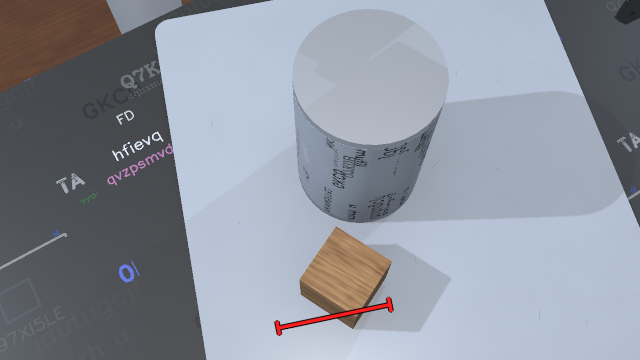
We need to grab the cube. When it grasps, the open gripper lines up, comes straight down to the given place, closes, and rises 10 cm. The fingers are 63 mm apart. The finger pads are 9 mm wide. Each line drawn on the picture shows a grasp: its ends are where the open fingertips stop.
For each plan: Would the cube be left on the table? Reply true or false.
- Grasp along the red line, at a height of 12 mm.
true
